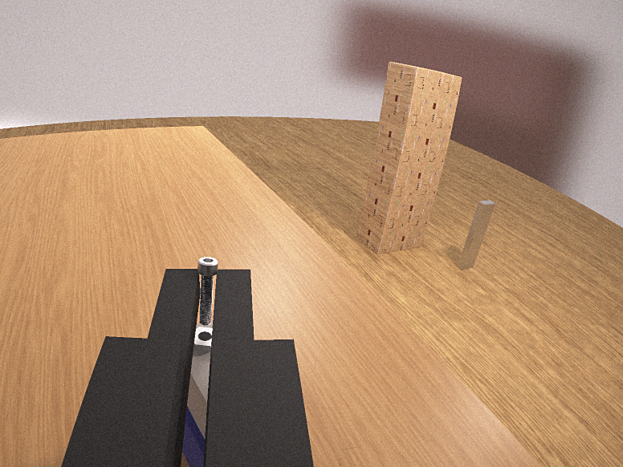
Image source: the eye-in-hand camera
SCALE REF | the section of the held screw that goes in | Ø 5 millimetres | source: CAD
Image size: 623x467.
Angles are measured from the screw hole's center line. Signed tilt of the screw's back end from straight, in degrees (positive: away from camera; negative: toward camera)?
+9.6°
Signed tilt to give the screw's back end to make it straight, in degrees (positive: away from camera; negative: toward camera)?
-9.6°
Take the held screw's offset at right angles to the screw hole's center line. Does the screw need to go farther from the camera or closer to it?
Closer to the camera, by 2.3 mm.
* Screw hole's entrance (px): (204, 336)
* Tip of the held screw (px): (205, 322)
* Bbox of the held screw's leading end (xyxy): [199, 319, 211, 325]
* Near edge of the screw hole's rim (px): (204, 340)
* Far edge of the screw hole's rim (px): (204, 331)
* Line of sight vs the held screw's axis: 58.9 degrees
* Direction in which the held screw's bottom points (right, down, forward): [-0.09, 0.95, 0.30]
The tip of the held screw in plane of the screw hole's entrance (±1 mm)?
No
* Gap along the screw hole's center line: 5.4 mm
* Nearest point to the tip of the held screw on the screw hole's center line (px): (205, 326)
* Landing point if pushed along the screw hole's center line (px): (204, 332)
